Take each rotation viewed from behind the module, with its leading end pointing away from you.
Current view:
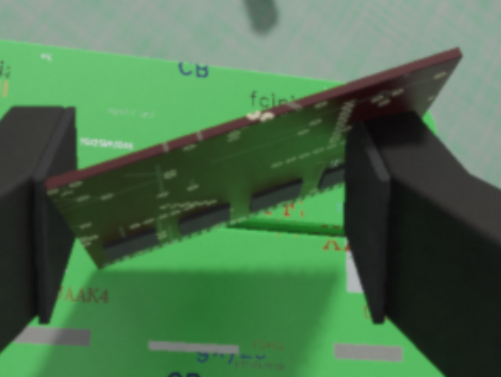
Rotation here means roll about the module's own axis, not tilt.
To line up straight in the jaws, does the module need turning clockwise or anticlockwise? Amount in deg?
18 degrees clockwise
